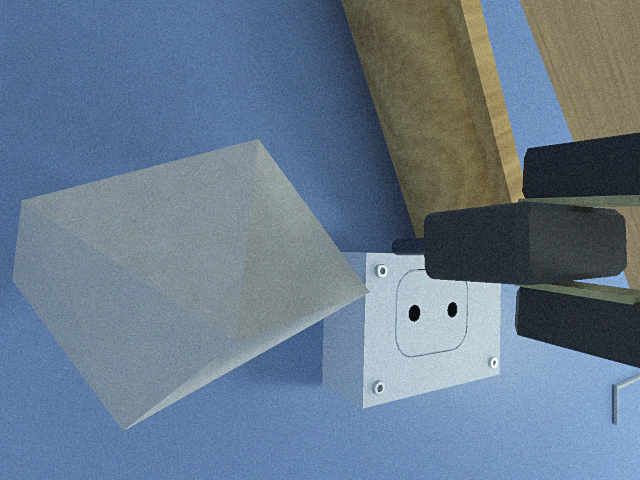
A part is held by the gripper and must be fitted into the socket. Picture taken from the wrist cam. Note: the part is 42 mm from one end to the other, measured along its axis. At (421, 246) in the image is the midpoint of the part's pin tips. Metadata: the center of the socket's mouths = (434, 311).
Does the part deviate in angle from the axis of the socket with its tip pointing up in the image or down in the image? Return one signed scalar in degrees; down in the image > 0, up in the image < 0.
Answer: 1
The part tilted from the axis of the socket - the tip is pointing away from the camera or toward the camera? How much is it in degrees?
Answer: 1° away
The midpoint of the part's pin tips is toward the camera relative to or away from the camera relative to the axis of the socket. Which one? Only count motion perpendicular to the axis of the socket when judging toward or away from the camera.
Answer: toward
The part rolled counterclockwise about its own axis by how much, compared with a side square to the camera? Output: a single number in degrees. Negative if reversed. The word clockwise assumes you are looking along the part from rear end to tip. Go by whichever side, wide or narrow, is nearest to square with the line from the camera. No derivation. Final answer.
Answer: -1
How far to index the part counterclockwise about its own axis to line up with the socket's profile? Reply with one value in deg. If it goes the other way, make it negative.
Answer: -2
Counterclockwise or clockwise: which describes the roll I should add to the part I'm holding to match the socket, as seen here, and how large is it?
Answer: Clockwise, 2°.
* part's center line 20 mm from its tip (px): (483, 245)
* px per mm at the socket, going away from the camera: 2.0
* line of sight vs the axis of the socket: 49°
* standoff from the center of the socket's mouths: 14 mm
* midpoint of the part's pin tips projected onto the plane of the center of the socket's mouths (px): (387, 246)
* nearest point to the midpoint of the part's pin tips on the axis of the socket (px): (470, 318)
